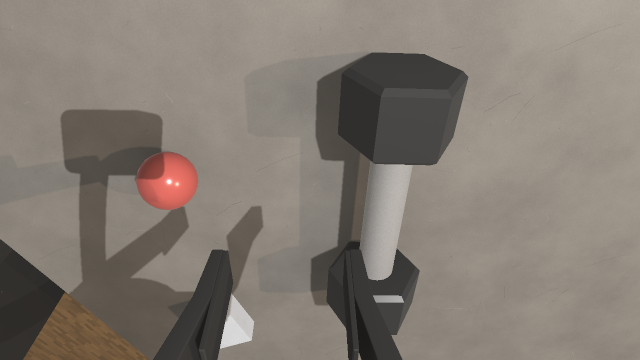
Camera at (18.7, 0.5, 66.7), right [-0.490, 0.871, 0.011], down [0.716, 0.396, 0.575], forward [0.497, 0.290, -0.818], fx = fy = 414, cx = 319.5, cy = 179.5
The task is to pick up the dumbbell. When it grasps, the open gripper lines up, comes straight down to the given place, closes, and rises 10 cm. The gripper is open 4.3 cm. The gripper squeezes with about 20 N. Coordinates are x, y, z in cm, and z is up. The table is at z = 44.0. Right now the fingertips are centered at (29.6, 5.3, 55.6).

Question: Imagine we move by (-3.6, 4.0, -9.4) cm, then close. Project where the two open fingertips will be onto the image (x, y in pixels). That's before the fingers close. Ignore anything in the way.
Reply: (350, 124) and (428, 124)

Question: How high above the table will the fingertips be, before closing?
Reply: 2.3 cm

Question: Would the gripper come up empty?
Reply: Yes

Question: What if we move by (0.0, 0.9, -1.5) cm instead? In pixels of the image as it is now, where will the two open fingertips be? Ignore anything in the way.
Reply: (256, 247) and (359, 247)

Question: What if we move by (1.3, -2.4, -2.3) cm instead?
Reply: (175, 227) and (276, 227)

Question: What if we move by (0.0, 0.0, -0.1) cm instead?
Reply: (231, 264) and (343, 264)

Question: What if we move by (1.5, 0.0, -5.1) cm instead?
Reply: (236, 208) and (322, 208)
